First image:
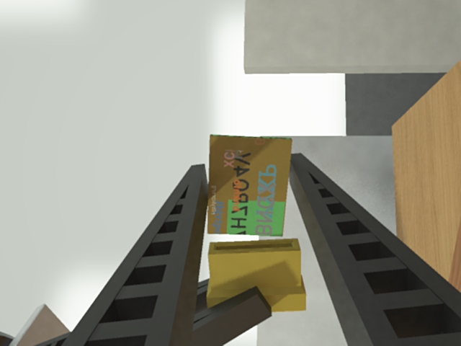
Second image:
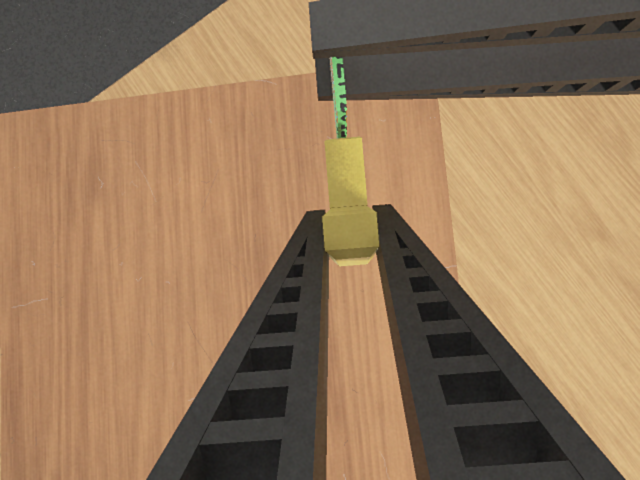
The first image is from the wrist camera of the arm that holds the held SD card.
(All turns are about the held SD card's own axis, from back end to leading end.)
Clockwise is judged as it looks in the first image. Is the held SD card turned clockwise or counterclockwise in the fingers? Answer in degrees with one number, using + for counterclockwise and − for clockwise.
0.0

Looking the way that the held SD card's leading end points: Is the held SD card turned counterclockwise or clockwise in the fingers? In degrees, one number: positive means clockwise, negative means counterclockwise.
0.0
